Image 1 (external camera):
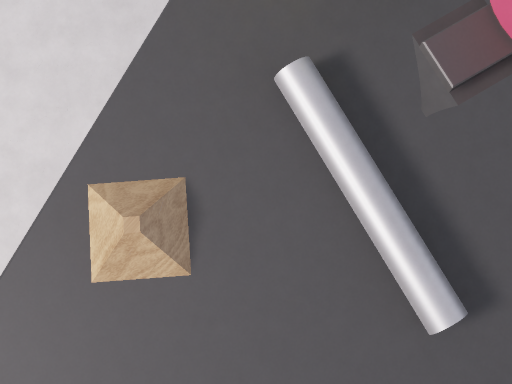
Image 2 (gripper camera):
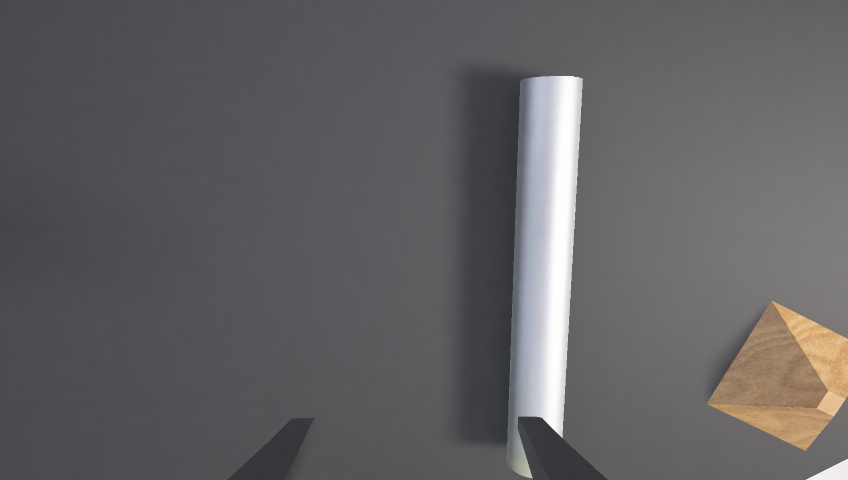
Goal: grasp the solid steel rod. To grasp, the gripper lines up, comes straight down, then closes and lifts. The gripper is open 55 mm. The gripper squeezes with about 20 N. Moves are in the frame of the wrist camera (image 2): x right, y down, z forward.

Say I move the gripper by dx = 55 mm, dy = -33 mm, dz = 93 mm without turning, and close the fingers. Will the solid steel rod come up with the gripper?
Yes.

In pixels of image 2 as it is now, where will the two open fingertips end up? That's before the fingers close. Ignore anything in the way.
(480, 277) and (600, 276)

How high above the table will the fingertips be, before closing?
8 mm

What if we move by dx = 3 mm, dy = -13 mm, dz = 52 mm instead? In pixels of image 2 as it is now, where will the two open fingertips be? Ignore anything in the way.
(353, 338) and (500, 337)

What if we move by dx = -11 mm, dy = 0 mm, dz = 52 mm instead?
(314, 372) and (461, 371)
